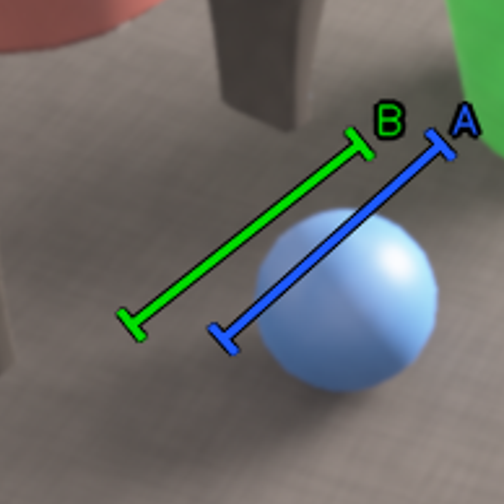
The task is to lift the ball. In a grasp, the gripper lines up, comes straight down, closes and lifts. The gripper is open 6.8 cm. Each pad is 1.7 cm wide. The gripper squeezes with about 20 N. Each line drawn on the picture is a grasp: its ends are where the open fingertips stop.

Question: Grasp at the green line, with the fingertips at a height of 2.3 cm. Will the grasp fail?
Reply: Yes.
